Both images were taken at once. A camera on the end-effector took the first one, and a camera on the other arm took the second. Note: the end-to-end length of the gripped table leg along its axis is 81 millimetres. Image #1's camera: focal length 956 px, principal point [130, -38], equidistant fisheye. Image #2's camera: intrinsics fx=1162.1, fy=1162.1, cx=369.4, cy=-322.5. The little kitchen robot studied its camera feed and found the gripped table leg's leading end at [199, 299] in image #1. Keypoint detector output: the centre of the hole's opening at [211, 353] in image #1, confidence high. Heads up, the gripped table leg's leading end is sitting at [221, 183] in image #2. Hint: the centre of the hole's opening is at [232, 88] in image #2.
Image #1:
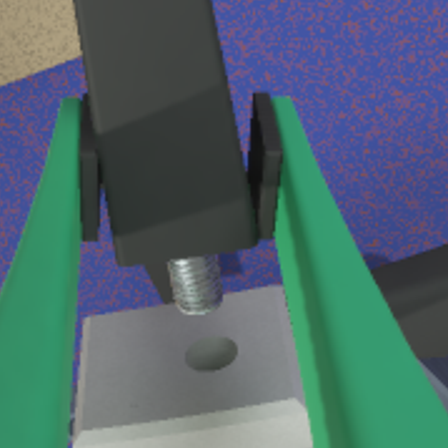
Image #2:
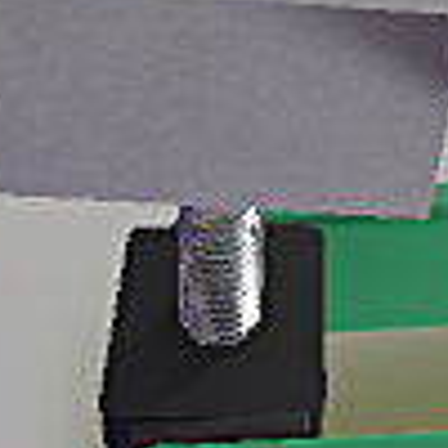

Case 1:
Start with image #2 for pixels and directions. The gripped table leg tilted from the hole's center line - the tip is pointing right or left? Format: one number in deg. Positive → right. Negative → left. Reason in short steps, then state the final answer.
Tip at [221, 183]
30 mm back along its center line: [219, 401]
If it were straight, that would be at [199, 391]
The difference has a component of 20.7 px right
At about 9.78 px/mm, that's 20.7 / 9.78 = 2.1 mm
Its back end leans asin(2.1 / 30) = 4° that way, so its tip points left
Answer: -4
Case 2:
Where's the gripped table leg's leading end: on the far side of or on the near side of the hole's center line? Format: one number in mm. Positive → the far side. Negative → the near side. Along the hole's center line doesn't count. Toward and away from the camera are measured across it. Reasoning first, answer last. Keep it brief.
Image #2: tip at [221, 183], hole at [232, 88]
Image #1: tip at [199, 299], hole at [211, 353]
Let g be the gap along the axis, d the offset away from image #2's camera, and s the offset to the right in image #2
s ≈ -0.1 mm
In image #2 it looks 8.3 mm out along the axis: 0.71 g - 0.71 d = 8.3
In image #1 it looks 0.1 mm across the axis (right is positive): -1.0 d - 0.07 s = 0.1
Solving: g = 11.6 mm, d = -0.1 mm
Answer: -0.1
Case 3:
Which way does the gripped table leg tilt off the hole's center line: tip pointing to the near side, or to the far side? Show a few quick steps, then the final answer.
Tip at [221, 183]
30 mm back along its center line: [219, 401]
If it were straight, that would be at [199, 391]
The difference has a component of 9.5 px to the near side
At about 9.65 px/mm, that's 9.5 / 9.65 = 1.0 mm
Its back end leans asin(1.0 / 30) = 2° that way, so its tip points to the far side
Answer: far side
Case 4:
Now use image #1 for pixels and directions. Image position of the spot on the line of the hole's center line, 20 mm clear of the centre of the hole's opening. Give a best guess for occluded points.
[190, 258]
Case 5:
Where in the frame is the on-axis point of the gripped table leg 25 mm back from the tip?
[176, 172]
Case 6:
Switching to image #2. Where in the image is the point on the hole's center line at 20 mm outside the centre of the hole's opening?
[215, 246]
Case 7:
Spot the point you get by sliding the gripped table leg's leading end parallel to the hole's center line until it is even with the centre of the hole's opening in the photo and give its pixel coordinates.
[230, 88]
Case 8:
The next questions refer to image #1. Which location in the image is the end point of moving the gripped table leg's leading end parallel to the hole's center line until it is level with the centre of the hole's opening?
[211, 353]
